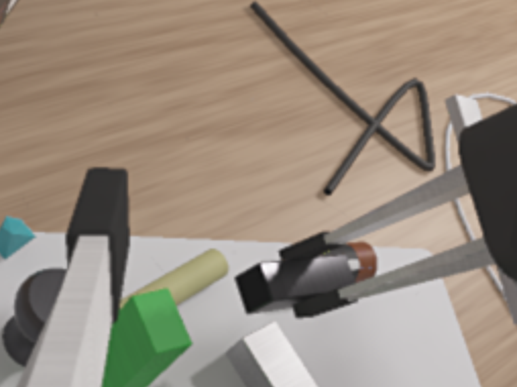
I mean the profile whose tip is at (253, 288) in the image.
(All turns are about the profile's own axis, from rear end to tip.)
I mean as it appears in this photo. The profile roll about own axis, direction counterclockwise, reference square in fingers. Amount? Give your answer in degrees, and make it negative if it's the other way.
4

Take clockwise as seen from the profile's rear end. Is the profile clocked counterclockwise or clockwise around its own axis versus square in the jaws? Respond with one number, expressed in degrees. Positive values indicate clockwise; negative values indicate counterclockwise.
4

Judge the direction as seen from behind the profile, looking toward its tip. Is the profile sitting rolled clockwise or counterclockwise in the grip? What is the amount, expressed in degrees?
4 deg clockwise

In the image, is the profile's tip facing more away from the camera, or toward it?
Toward
